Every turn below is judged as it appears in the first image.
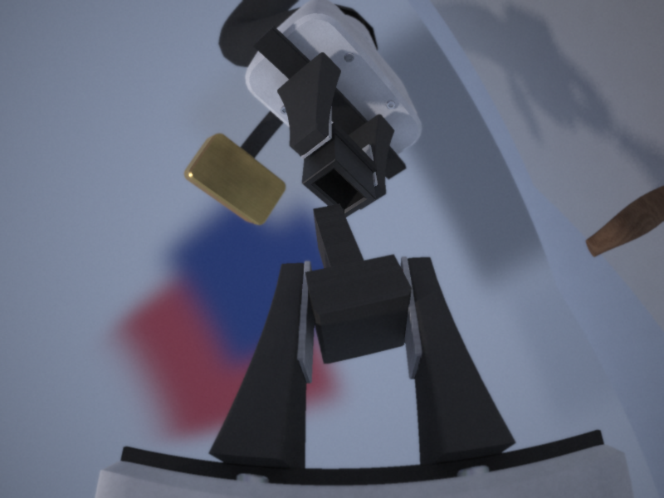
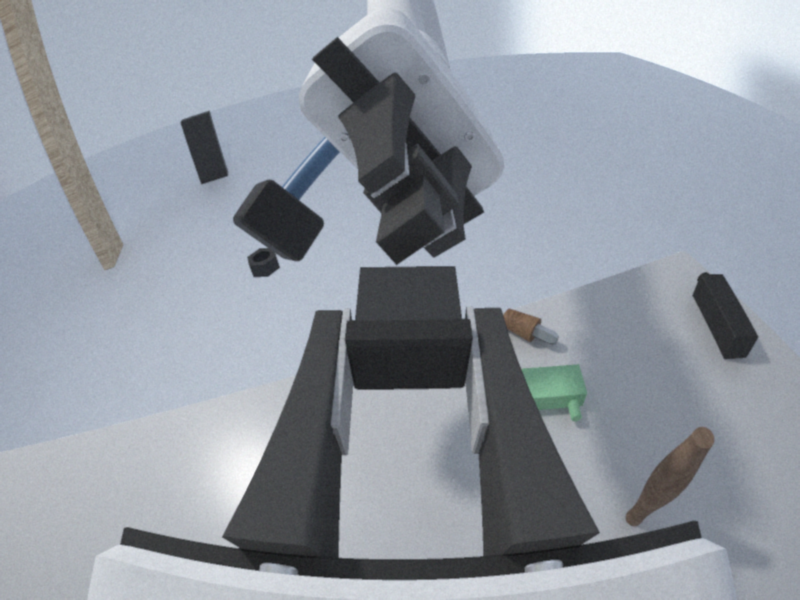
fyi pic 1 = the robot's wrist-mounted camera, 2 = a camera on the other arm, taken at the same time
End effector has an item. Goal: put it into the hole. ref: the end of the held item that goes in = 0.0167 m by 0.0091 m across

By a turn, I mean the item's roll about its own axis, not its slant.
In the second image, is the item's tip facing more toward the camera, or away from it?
Toward
